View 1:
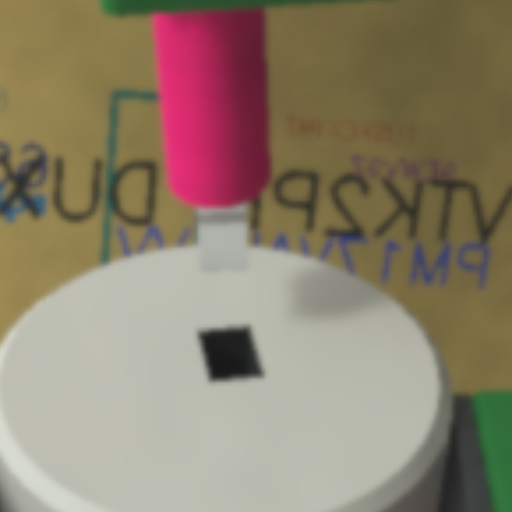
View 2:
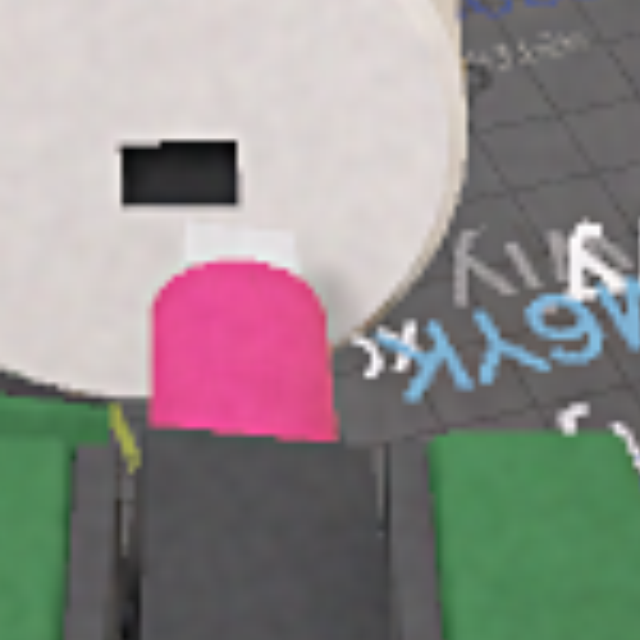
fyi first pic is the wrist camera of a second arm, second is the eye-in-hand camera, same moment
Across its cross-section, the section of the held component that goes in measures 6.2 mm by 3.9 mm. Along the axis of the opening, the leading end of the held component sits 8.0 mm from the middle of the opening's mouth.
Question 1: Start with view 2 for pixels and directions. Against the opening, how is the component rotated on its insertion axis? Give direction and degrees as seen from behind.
Clockwise 9°
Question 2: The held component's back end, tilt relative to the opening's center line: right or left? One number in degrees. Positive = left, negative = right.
-2
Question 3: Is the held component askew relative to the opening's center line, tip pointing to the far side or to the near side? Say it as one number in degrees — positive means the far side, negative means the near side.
3
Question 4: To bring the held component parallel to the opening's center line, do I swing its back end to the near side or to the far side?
far side
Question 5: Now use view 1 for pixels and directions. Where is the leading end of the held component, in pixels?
(224, 250)
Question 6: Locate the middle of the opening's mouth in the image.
(230, 353)
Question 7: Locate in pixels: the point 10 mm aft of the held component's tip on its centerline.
(217, 139)
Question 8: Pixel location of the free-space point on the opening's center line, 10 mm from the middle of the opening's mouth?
(231, 253)
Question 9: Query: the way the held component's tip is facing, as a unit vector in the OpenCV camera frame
[0.06, 0.74, 0.67]
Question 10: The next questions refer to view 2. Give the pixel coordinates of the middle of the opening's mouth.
(179, 175)
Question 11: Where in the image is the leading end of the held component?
(235, 254)
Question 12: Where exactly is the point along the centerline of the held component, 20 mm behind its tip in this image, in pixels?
(243, 466)
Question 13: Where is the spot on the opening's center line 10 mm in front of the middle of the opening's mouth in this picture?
(174, 275)
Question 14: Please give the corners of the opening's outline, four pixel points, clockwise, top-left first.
(121, 144), (236, 143), (237, 206), (124, 206)
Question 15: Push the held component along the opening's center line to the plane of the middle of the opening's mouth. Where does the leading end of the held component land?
(237, 175)
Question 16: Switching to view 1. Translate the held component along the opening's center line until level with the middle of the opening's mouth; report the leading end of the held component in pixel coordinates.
(223, 328)
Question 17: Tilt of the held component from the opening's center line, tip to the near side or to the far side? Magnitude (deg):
2° to the near side
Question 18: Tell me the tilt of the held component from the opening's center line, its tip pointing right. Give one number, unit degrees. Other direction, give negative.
3
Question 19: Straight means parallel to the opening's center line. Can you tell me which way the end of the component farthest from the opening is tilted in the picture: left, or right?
Left
